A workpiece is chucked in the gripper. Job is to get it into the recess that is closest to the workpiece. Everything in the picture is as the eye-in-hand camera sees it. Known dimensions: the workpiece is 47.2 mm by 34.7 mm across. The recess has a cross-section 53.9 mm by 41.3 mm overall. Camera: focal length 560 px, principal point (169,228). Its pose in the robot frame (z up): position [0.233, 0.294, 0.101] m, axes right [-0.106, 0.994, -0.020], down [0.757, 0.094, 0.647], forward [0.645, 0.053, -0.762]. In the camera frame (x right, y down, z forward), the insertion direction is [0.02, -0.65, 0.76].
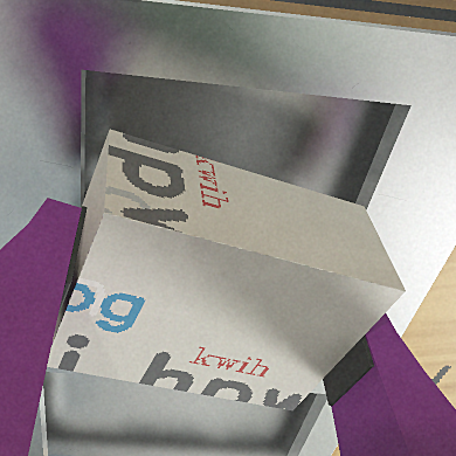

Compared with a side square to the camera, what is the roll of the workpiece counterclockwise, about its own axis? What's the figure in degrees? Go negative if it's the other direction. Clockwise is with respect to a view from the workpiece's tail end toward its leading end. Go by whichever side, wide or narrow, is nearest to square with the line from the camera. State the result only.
-29

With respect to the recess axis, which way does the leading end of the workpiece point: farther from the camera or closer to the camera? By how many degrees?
1 deg closer

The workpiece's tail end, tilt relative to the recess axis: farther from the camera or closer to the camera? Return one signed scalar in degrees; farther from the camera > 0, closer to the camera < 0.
+1

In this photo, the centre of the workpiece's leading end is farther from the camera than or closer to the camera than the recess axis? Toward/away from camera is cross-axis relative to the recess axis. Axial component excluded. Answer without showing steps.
farther

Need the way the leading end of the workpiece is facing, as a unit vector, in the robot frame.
[0.00, -0.07, -1.00]

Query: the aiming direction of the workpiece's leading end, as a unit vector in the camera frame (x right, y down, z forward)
[-0.05, -0.66, 0.75]

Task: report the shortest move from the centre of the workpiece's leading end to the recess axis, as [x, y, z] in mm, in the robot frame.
[-8.0, 3.2, 0.0]

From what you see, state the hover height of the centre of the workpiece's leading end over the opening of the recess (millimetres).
6.0

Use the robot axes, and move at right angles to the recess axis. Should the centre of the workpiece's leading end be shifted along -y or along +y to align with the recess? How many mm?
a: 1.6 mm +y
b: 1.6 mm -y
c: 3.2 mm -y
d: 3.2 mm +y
d

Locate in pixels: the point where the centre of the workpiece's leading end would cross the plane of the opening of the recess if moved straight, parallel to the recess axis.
(203,221)

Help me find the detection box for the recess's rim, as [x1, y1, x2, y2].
[80, 69, 411, 281]

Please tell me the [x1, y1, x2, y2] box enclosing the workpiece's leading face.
[56, 128, 364, 325]

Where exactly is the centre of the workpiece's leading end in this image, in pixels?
(204,242)

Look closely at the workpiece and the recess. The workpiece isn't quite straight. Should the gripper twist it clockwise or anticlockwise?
anticlockwise

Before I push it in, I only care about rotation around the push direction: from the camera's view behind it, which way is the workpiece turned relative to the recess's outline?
Clockwise

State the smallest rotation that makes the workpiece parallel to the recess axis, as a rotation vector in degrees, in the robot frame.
[4, 0, 0]

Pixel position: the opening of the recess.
(226,190)

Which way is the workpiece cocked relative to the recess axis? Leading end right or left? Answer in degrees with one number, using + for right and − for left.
-4

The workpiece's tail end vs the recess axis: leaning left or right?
right
